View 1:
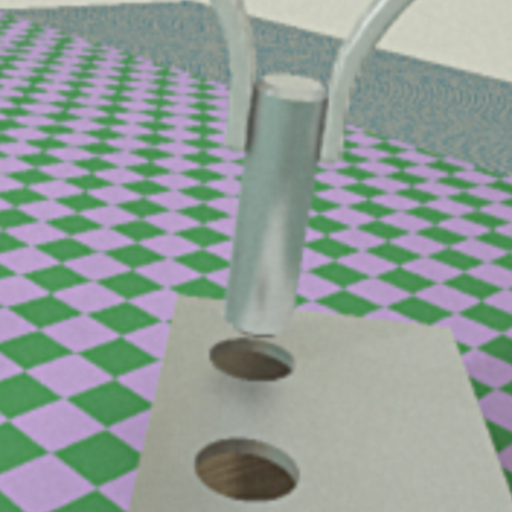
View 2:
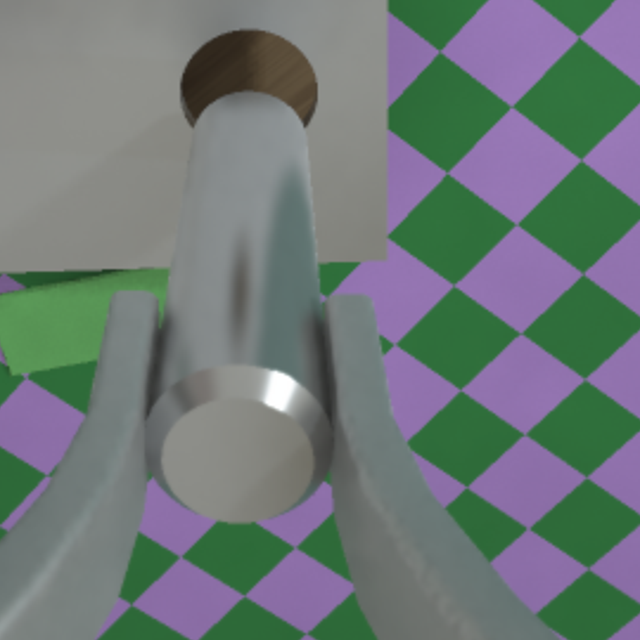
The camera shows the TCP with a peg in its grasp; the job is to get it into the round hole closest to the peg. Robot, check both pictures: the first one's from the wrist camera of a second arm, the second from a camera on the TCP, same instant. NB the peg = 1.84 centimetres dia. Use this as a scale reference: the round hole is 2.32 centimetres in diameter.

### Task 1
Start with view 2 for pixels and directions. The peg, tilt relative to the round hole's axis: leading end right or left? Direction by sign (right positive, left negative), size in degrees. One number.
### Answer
1
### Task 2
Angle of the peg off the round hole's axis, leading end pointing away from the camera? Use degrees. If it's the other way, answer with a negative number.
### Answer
1
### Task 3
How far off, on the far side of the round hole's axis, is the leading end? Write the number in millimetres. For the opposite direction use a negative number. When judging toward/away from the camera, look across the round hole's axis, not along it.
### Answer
4.0
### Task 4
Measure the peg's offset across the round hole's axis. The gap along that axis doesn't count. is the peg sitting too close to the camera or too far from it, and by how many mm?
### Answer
too far from the camera, 4.0 mm
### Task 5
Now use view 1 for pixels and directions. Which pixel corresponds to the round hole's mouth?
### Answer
(252, 358)
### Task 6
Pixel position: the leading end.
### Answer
(256, 324)
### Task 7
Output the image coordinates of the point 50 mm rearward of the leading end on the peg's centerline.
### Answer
(283, 146)
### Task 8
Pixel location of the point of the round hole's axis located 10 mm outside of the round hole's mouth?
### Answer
(256, 325)
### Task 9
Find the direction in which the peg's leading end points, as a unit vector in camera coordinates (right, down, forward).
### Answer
[-0.12, 0.93, 0.36]
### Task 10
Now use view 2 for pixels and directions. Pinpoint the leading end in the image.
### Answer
(249, 138)
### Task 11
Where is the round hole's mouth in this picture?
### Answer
(248, 93)
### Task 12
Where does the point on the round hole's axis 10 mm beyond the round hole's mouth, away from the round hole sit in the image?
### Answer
(248, 121)
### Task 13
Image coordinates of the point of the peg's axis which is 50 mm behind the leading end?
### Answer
(241, 345)
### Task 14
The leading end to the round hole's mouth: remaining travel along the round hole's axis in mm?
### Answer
8.3 mm
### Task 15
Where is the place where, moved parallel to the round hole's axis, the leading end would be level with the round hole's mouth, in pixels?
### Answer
(249, 115)
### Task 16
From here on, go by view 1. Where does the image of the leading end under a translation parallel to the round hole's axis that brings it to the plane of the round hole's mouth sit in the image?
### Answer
(252, 351)
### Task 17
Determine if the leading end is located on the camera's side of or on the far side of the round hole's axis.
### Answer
Far side
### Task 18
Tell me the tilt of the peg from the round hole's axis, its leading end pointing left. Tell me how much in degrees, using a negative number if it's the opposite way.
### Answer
1
